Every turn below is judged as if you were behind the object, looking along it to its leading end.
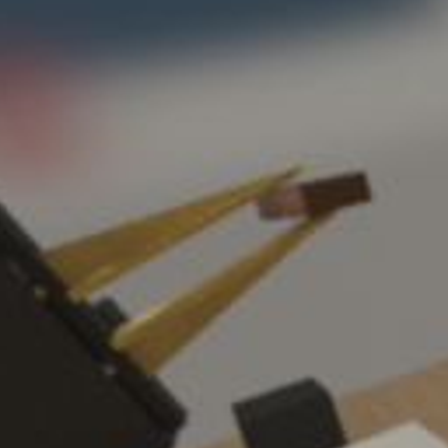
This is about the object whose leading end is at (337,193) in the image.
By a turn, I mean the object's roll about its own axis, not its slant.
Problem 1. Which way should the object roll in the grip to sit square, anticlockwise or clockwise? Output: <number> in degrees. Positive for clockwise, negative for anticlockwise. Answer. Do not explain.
19
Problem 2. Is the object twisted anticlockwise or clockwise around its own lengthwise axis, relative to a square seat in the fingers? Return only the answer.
anticlockwise
